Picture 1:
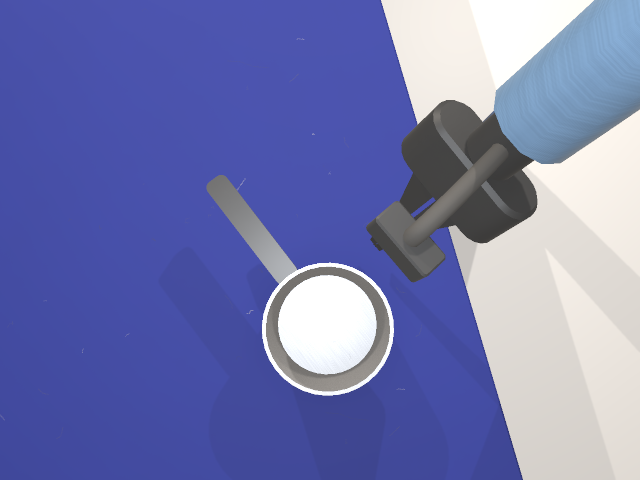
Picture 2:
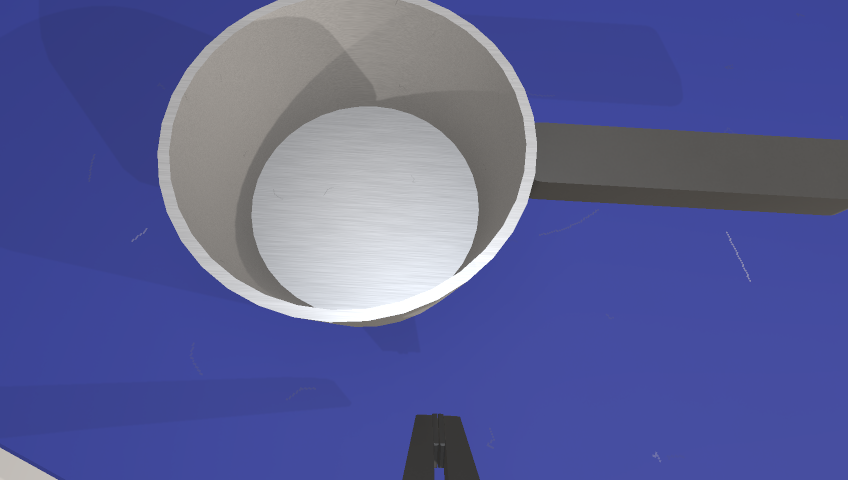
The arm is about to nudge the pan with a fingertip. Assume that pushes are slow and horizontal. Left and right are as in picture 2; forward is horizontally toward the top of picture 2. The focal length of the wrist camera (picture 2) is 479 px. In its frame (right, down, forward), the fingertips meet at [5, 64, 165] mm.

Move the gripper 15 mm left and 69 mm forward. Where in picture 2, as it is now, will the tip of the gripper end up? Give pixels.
[396, 235]

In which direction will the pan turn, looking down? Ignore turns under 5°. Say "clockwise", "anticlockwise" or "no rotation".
no rotation
